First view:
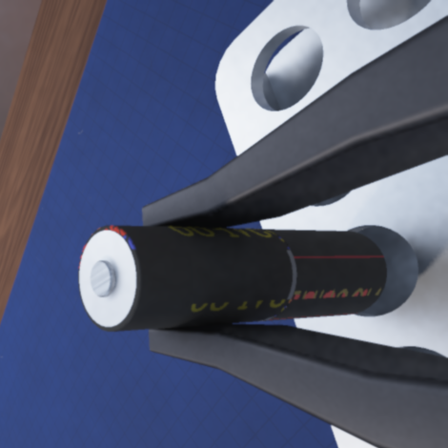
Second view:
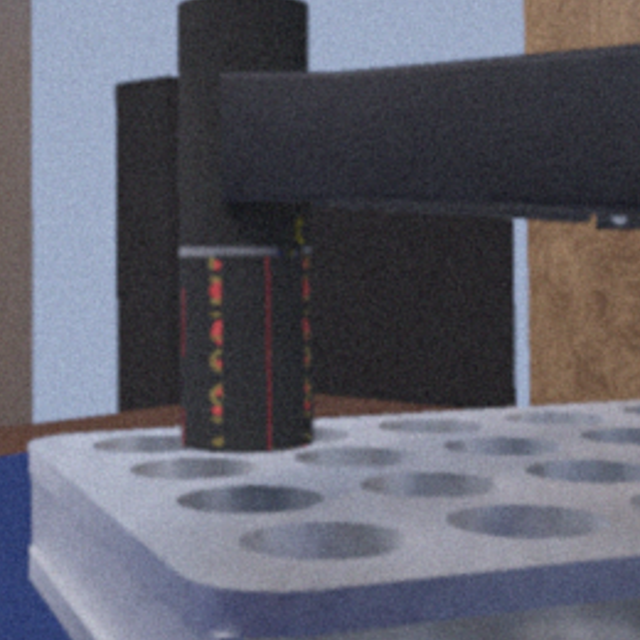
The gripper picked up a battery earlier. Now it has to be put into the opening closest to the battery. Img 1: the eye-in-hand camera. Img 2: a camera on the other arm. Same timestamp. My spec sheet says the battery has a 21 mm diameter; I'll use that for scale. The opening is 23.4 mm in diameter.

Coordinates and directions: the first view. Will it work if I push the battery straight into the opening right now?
Yes. It's lined up and straight, so guide it straight in.
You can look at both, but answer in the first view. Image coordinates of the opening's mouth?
(365, 271)
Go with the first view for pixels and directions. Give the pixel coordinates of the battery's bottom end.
(342, 273)
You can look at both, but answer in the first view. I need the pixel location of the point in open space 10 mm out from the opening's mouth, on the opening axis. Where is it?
(339, 271)
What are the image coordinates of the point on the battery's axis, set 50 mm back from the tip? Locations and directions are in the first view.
(184, 276)
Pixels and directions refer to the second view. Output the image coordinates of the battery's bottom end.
(248, 444)
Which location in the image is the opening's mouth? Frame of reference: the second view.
(250, 498)
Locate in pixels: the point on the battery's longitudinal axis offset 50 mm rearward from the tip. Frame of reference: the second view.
(244, 129)
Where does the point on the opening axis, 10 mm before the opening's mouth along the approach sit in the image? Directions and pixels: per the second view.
(249, 435)
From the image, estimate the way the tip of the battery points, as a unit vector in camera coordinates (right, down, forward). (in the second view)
[0.01, 1.00, -0.03]
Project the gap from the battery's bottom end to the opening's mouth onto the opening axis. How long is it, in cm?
0.9 cm
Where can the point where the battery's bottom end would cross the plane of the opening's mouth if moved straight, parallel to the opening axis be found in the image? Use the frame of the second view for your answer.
(248, 499)
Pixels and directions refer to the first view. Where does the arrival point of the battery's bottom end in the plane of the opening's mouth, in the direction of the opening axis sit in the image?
(364, 272)
